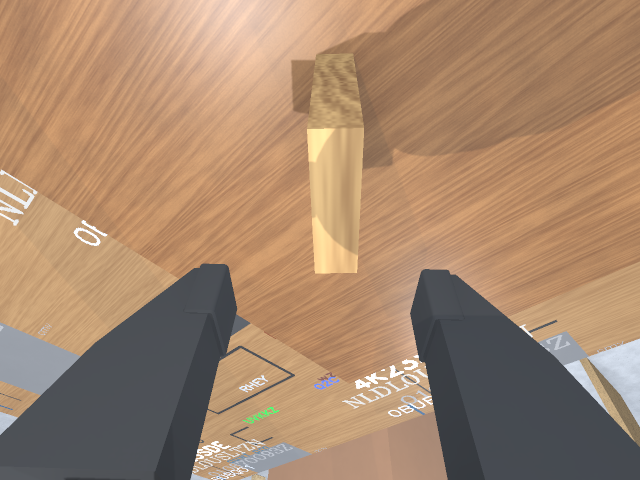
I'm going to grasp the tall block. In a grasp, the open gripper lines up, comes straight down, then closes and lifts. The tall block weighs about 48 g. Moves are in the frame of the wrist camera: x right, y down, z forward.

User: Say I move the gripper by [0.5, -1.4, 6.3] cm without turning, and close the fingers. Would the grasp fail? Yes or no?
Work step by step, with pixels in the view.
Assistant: Open fingertips: [277, 238] and [389, 241]
Their height above the table: 5.9 cm
Way in: clear.
The fingers overlap it by 2.0 cm from their tips.
Width at the pads: 1.6 cm
Once gripped, the pads press on it head-on.
Weight: about 48 g
Center of mass: [335, 156], 2.8 cm horizontally from the middle of where it's gripped
The pads can hold that.
Answer: No

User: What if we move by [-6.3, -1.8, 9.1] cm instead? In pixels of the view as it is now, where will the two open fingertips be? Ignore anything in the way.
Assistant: [152, 229] and [247, 231]

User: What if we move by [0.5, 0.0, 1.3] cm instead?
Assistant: [258, 282] and [420, 286]

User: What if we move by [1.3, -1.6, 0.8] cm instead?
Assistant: [284, 230] and [453, 234]

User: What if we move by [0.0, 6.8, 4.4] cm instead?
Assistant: [259, 448] and [386, 452]
